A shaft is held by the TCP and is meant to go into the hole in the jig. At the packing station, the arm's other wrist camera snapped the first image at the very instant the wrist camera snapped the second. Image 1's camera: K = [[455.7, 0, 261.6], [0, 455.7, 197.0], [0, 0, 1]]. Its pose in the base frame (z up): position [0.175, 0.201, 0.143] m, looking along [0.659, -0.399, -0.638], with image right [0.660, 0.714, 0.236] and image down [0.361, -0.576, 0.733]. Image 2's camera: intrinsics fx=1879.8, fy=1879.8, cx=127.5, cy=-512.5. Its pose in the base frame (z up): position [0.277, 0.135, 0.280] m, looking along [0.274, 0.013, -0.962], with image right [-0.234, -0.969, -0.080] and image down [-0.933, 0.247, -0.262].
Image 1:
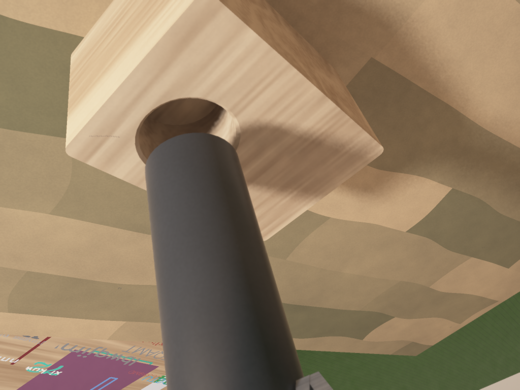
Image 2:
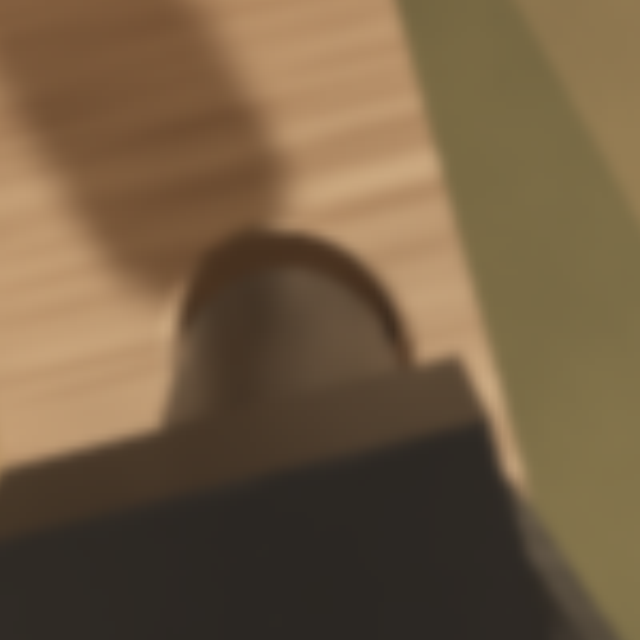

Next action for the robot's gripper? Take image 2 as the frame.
Move the shaft 1.1 mm toward the top of the picture. Then slide it straight in.
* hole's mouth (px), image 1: x=189, y=140
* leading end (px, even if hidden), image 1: x=192, y=163
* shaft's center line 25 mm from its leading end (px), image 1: x=207, y=239
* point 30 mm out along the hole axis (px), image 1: x=206, y=223
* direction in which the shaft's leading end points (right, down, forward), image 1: [-0.24, -0.73, 0.64]
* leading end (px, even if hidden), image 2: x=287, y=385
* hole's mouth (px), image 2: x=287, y=357
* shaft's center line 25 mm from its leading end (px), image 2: x=288, y=436
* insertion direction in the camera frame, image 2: [0.08, 0.26, 0.96]
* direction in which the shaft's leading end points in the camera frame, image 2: [0.08, 0.26, 0.96]
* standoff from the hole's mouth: 10.2 mm
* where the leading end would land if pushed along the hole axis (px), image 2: x=287, y=367
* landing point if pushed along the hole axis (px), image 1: x=186, y=138
